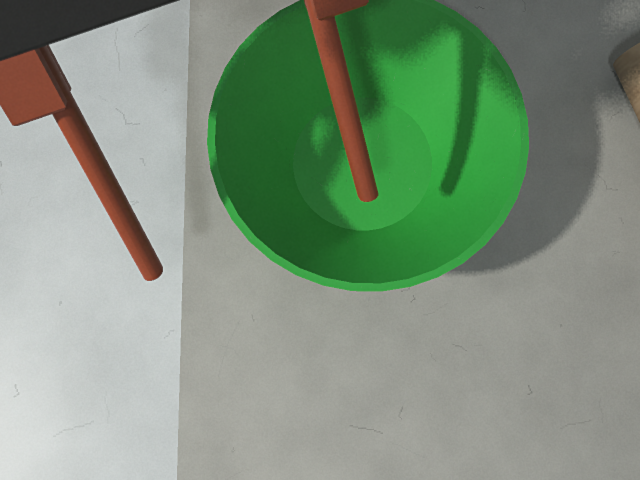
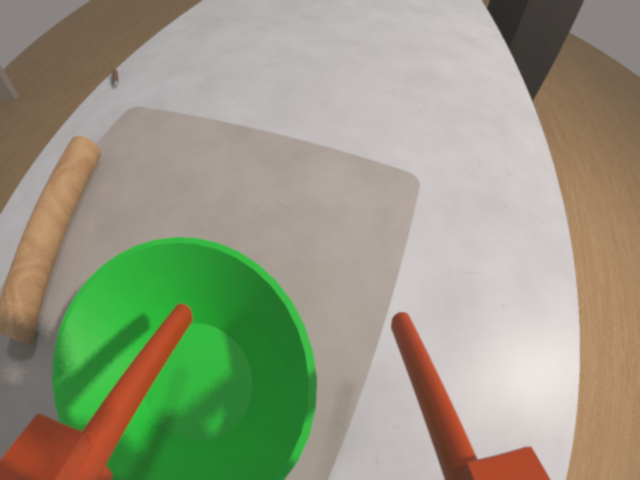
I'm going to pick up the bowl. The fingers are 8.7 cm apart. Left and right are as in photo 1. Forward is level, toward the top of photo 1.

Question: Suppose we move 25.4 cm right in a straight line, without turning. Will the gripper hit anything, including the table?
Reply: No.
